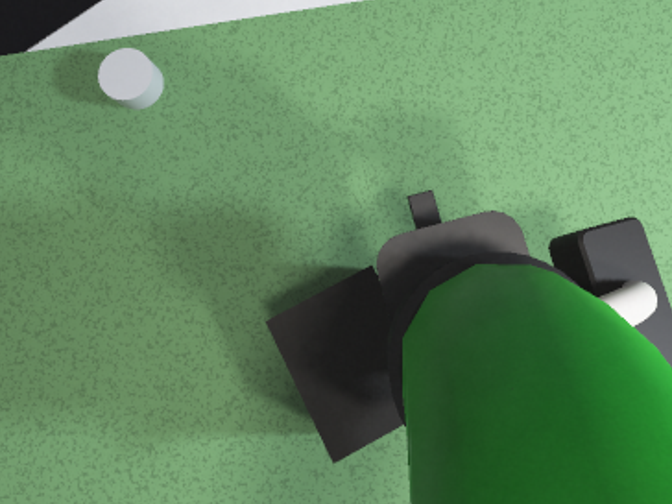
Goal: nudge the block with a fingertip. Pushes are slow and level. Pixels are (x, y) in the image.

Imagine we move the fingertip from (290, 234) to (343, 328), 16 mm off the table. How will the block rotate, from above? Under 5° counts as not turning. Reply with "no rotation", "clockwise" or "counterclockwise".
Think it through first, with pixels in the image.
In the image, it goes mostly down.
The center of mass is at (355, 354).
The push's line passes through the center of mass.
Pushing down, through the center of mass, slides it with almost no turn.
Answer: no rotation
